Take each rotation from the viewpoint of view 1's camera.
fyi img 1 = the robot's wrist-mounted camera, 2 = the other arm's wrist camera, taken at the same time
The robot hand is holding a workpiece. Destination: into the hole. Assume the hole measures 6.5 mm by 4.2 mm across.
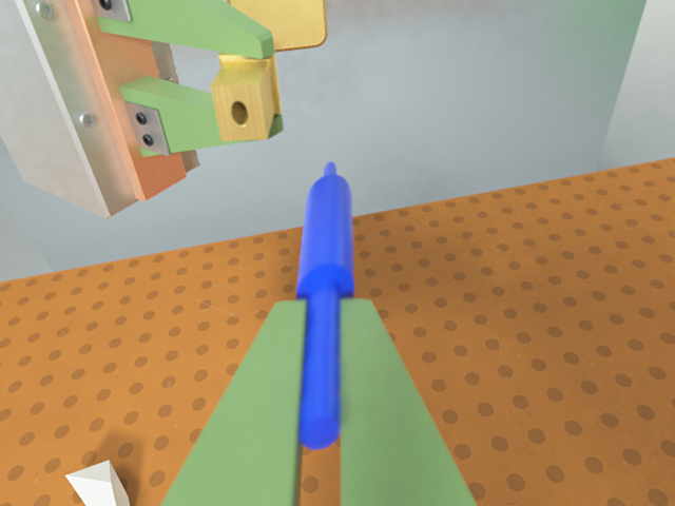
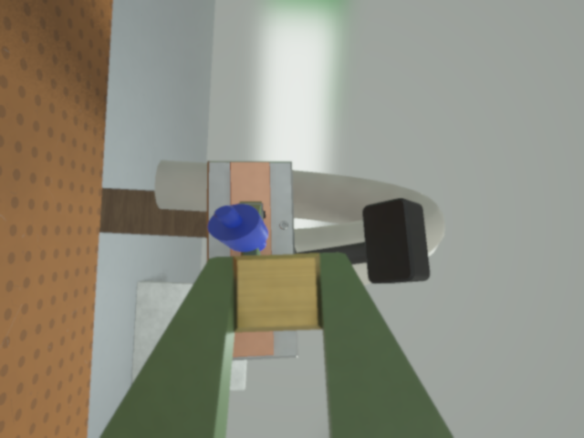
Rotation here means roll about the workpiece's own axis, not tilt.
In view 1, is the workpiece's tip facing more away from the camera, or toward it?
Away
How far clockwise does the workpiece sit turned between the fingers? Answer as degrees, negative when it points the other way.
16
